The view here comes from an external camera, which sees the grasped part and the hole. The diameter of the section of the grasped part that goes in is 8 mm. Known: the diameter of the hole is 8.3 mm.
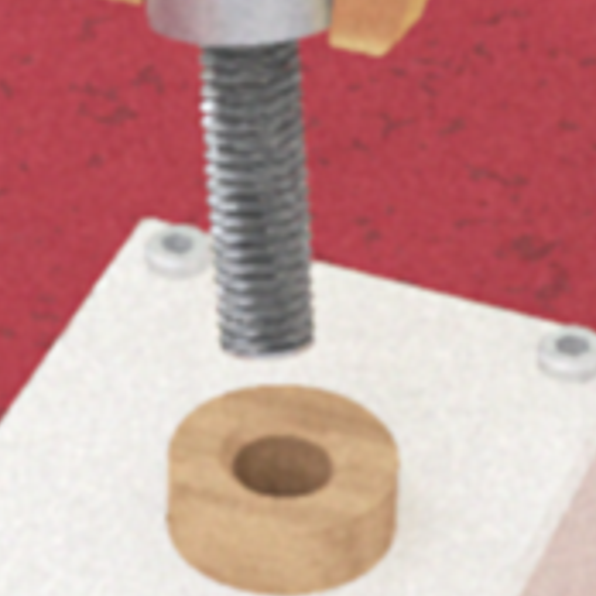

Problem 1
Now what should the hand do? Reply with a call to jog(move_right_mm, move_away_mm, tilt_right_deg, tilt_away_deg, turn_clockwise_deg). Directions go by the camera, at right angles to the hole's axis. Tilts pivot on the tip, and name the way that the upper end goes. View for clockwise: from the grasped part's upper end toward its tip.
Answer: jog(1.5, 3.7, 5, -17, 0)

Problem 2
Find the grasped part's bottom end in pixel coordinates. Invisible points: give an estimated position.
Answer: (267, 345)

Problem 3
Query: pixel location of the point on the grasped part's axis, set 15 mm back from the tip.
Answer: (256, 164)

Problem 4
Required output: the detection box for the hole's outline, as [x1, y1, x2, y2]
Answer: [231, 423, 334, 489]

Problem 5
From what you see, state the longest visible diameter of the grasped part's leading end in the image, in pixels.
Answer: 98

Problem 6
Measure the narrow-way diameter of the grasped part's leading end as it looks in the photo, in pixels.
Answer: 35

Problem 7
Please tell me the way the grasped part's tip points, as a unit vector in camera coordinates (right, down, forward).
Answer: [0.05, 0.94, 0.35]

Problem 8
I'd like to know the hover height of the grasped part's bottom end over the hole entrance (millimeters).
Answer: 14

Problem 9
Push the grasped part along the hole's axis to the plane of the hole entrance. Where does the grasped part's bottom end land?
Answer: (263, 484)

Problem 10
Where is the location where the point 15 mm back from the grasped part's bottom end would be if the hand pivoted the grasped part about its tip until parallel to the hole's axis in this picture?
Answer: (272, 191)
